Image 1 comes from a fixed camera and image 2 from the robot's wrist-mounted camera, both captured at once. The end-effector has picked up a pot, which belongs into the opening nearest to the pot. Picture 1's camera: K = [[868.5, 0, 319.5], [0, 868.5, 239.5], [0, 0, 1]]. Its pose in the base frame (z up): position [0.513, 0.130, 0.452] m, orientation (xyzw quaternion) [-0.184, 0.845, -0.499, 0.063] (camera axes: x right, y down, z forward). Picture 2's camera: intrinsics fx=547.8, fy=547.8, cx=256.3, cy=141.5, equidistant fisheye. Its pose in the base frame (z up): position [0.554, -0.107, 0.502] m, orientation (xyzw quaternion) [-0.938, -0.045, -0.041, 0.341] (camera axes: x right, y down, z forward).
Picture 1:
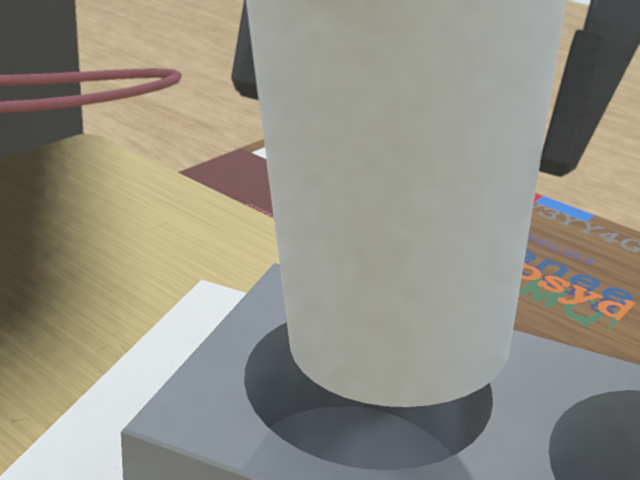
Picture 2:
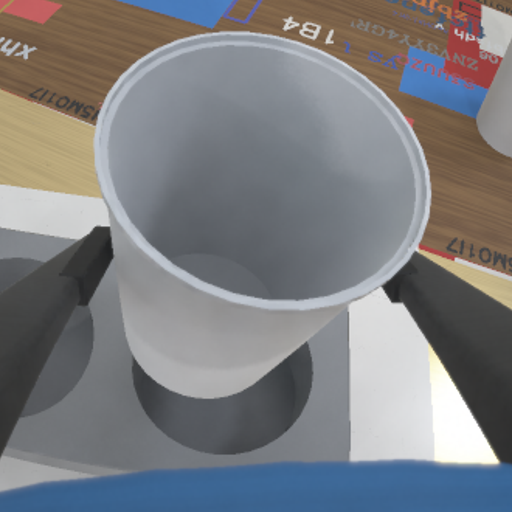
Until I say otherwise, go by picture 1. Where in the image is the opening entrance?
(368, 379)

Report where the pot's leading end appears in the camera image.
(398, 337)

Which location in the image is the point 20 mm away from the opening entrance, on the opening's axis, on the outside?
(376, 318)

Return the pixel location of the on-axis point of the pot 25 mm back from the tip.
(400, 247)

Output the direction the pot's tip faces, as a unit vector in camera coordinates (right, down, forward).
[0.03, 0.88, 0.47]

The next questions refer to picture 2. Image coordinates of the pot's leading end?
(204, 321)

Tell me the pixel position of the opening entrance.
(223, 366)

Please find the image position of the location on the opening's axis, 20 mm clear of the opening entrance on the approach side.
(226, 350)

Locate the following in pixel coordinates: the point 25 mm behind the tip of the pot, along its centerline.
(215, 292)

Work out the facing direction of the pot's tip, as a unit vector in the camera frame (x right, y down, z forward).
[-0.22, 0.63, 0.75]

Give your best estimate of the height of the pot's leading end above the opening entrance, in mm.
22.4

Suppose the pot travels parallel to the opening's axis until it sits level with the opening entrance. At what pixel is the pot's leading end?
(202, 342)

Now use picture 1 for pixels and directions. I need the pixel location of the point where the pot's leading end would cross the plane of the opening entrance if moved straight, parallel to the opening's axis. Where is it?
(388, 407)

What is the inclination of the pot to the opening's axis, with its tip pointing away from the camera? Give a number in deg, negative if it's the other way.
-1

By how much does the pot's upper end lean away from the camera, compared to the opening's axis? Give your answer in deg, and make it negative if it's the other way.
1

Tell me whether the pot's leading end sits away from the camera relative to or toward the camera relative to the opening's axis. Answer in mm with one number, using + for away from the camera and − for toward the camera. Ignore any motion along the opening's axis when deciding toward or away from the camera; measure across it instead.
-10.1

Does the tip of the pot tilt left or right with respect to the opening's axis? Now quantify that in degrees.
6 degrees right

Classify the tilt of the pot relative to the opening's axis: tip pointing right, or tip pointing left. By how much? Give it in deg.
6 degrees right
